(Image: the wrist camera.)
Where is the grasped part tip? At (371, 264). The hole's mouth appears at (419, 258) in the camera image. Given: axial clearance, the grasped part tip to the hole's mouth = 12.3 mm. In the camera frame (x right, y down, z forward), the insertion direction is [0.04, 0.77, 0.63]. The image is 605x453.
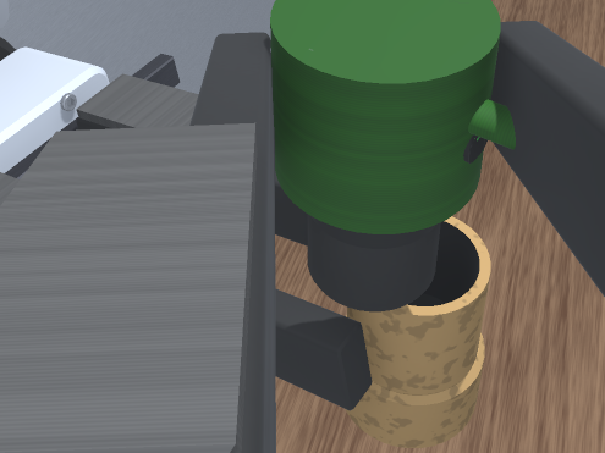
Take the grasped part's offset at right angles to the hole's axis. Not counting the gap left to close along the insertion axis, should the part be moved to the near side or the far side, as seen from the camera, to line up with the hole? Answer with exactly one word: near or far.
far
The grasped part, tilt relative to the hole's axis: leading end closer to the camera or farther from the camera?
Closer
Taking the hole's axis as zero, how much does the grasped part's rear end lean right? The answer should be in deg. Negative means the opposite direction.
0
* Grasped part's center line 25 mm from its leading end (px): (376, 154)
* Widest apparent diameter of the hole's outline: 121 px
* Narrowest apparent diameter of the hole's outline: 90 px
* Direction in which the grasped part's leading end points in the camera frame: [0.03, 0.80, 0.60]
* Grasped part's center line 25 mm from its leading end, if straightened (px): (375, 158)
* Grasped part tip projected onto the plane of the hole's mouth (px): (368, 310)
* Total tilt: 2°
